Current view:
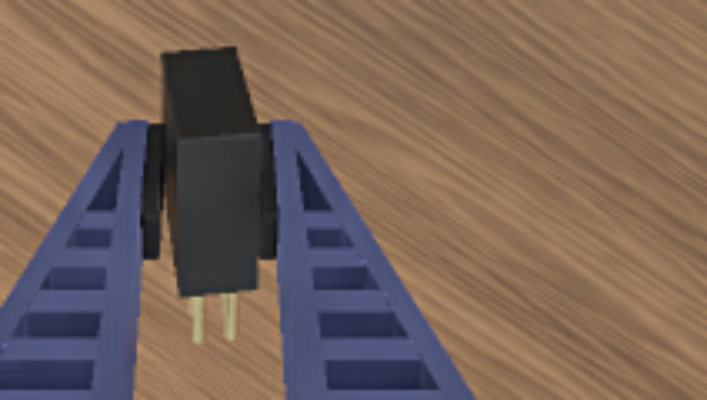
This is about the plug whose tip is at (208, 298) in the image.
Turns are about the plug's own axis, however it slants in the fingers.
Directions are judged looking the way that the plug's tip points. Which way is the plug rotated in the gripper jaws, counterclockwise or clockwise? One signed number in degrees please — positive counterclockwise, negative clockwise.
8

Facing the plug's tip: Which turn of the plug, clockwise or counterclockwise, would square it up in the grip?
Counterclockwise
